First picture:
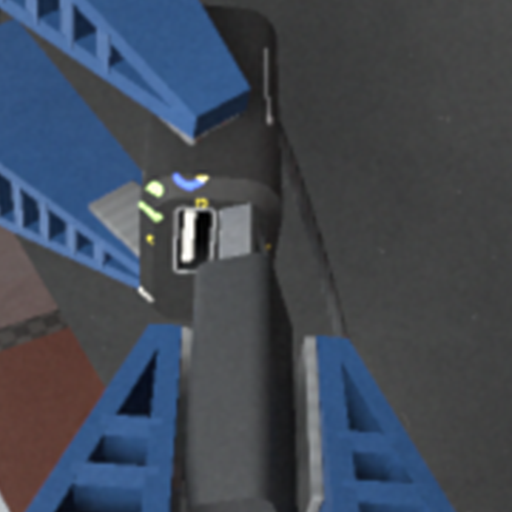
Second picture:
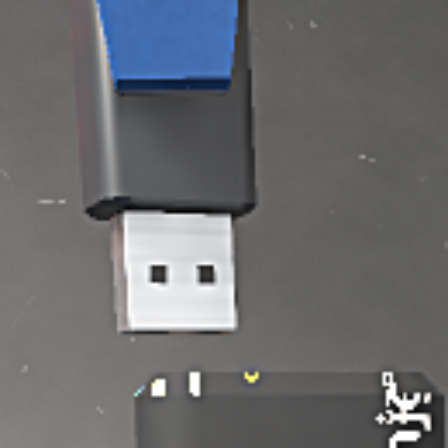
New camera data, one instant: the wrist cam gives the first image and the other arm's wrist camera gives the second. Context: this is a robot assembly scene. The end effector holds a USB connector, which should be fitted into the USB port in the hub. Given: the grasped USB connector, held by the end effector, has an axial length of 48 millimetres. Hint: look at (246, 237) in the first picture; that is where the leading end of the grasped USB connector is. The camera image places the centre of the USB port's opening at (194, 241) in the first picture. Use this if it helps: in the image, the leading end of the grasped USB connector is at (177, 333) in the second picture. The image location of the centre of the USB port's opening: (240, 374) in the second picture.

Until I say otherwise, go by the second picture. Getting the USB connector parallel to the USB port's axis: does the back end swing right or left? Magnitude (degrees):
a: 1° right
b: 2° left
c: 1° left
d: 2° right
d
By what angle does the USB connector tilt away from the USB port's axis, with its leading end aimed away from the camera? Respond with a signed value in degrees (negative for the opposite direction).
1
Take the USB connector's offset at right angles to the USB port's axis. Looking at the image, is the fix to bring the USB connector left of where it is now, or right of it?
The fix is to bring it right.
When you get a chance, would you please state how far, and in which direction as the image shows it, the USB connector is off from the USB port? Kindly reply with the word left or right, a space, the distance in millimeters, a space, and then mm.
left 6.4 mm
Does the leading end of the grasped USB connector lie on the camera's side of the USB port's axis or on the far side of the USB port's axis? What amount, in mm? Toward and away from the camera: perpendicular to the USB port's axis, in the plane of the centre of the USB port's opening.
far side, 7.0 mm
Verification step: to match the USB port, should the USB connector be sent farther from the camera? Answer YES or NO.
NO
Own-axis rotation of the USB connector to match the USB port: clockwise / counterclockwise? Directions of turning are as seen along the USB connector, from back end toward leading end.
clockwise
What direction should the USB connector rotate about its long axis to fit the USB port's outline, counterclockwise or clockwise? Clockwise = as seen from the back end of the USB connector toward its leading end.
clockwise
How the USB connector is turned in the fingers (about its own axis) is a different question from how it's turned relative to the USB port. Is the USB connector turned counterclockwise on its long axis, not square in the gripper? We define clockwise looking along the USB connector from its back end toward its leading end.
yes
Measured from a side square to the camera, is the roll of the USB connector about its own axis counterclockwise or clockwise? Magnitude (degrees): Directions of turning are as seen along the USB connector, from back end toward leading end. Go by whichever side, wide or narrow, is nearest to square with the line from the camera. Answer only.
counterclockwise, 22°
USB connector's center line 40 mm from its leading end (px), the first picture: (243, 477)
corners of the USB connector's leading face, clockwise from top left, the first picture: (219, 208), (252, 202), (271, 265), (242, 270)
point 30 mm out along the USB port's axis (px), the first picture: (186, 407)
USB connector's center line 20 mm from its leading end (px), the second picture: (166, 133)
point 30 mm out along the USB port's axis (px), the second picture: (237, 56)
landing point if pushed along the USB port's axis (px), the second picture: (178, 377)
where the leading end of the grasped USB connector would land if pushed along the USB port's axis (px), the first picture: (246, 215)
